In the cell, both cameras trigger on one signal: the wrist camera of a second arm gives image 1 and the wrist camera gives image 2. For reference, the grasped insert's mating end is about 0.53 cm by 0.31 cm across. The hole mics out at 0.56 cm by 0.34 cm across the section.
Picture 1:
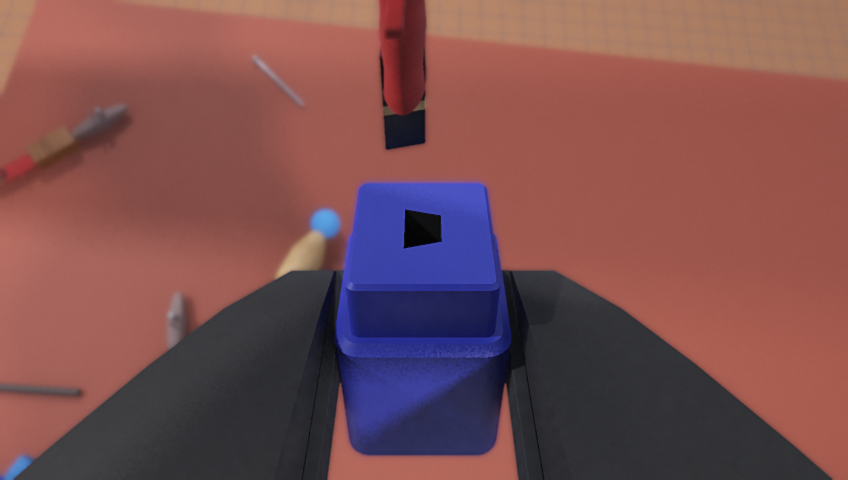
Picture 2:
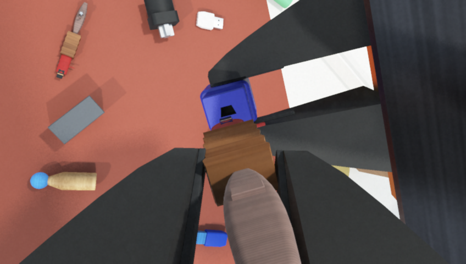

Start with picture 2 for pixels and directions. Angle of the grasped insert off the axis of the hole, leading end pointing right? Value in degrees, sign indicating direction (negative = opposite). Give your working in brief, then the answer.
Leading end at (226, 121)
50 mm back along its center line: (246, 187)
If it were straight, that would be at (205, 196)
The difference has a component of 40.2 px right
At about 6.05 px/mm, that's 40.2 / 6.05 = 6.6 mm
Its rear end leans asin(6.6 / 50) = 8° that way, so its leading end points left
Final answer: -8
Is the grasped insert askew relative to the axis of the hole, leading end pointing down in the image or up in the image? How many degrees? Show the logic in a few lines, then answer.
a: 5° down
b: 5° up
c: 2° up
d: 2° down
Leading end at (226, 121)
50 mm back along its center line: (246, 187)
If it were straight, that would be at (205, 196)
The difference has a component of 8.2 px up in the image
At about 5.55 px/mm, that's 8.2 / 5.55 = 1.5 mm
Its rear end leans asin(1.5 / 50) = 2° that way, so its leading end points down in the image
Final answer: d
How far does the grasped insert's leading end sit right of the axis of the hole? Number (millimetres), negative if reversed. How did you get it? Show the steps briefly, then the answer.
Leading end at (226, 121), hole at (227, 110)
Gap along the axis ≈ 10.1 mm
Pushed straight in, it lands at (228, 114)
Its miss has a component of 1.0 px right
Scale that way ≈ 2.94 px/mm
Offset = 1.0 / 2.94 = 0.3 mm
Final answer: 0.3
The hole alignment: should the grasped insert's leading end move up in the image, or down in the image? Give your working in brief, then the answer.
Leading end at (226, 121), hole at (227, 110)
Gap along the axis ≈ 10.1 mm
Pushed straight in, it lands at (228, 114)
Its miss has a component of 3.6 px down in the image
Scale that way ≈ 2.88 px/mm
Offset = 3.6 / 2.88 = 1.2 mm
Final answer: Up
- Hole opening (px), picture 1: (422, 228)
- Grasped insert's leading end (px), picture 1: (406, 130)
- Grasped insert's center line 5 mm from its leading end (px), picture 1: (404, 76)
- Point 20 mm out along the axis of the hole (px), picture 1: (422, 6)
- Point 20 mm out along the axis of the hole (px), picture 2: (222, 126)
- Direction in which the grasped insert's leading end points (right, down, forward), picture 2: [-0.08, -0.23, 0.97]
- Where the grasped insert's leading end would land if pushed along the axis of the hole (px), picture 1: (408, 228)
